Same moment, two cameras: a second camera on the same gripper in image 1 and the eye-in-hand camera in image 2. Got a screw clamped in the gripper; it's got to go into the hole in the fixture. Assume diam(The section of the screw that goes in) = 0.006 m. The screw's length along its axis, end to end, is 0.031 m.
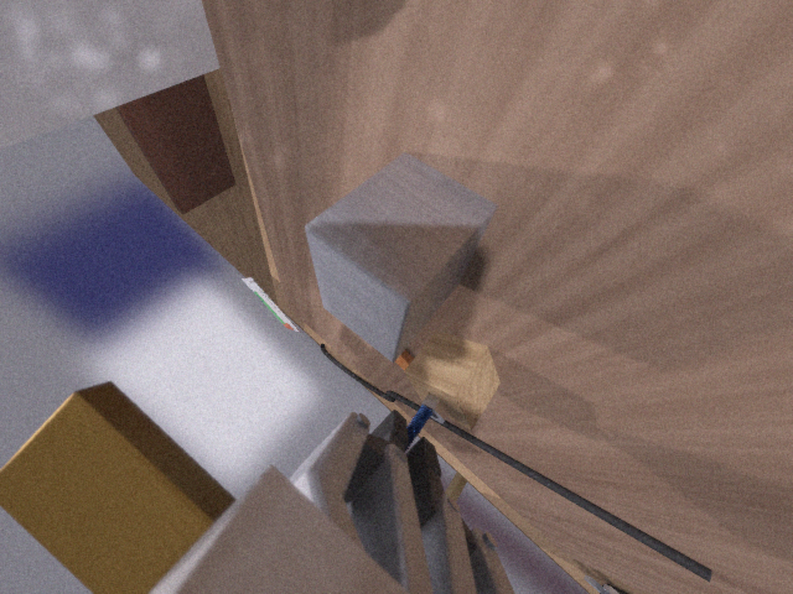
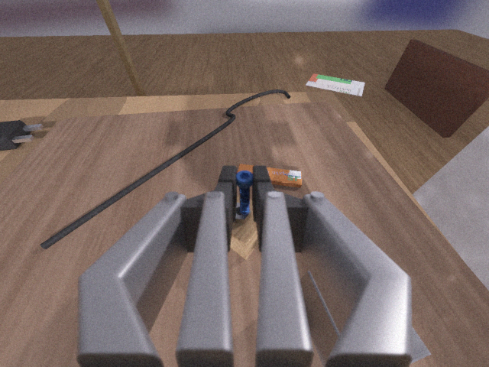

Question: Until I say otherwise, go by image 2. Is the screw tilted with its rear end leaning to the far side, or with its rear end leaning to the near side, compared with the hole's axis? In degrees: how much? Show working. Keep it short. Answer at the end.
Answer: If it were straight, the screw would be seen about 32° from end-on
It's seen about 34° from end-on
Its rear end leans 34 - 32 = 2° to the far side, so its tip points to the near side
So: far side, 2°
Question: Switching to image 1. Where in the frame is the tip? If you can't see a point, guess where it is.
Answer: [427, 409]
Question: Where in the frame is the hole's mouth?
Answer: [432, 413]
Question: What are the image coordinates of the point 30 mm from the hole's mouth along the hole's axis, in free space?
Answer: [388, 476]
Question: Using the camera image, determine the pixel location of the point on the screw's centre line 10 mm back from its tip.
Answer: [413, 429]
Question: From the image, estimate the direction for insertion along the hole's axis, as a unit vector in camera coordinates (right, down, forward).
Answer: [0.61, -0.65, 0.44]
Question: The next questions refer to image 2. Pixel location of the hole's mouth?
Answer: [240, 210]
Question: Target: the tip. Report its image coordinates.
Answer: [244, 210]
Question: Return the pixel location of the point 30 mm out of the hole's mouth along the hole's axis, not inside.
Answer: [239, 179]
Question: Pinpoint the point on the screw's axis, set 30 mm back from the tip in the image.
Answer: [244, 177]
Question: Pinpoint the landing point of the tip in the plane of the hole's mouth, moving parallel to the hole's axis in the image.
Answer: [244, 210]
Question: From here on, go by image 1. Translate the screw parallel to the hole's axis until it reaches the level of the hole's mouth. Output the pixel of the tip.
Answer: [427, 409]
